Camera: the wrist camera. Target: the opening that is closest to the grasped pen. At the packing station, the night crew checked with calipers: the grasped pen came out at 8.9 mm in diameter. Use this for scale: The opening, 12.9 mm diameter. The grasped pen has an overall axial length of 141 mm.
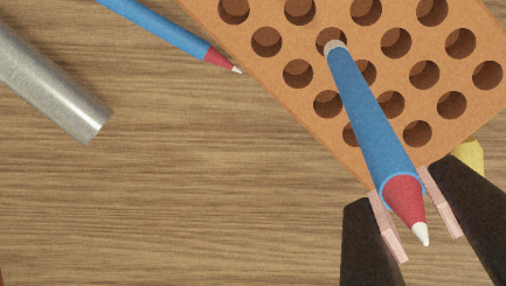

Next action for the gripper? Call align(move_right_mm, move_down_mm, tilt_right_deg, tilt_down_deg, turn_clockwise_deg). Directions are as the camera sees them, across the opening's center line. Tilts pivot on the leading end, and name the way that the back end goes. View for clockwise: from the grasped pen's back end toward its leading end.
align(-0.6, -1.3, 0, 0, 0)
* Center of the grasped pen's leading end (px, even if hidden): [334, 50]
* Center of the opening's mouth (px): [331, 42]
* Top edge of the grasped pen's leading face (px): [335, 41]
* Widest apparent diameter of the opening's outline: 32 px
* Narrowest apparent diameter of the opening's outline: 31 px

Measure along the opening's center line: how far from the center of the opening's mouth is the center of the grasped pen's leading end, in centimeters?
Unclear from nearly end-on: probably 0.4 to 2.8 cm. A side view would help.
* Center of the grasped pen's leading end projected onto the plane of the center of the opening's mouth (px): [332, 45]
